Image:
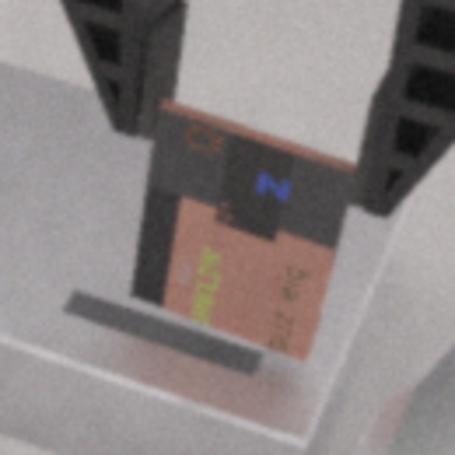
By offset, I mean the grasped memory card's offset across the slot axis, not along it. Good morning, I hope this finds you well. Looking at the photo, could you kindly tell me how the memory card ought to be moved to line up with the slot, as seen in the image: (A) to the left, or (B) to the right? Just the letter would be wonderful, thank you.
A
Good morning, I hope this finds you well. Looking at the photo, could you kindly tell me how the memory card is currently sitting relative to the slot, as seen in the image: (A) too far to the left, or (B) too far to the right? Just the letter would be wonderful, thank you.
B
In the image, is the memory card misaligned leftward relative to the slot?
No
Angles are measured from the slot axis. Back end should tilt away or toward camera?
toward
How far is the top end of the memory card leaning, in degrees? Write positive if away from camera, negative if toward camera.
+2°
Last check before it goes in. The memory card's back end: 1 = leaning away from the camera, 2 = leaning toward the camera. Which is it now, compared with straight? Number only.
1
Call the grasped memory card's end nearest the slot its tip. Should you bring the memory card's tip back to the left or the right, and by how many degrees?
The right, 2°
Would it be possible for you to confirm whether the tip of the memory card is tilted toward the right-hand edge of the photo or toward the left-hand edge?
It is tilted toward the left-hand edge.
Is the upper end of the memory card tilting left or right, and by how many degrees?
Right, 2 degrees
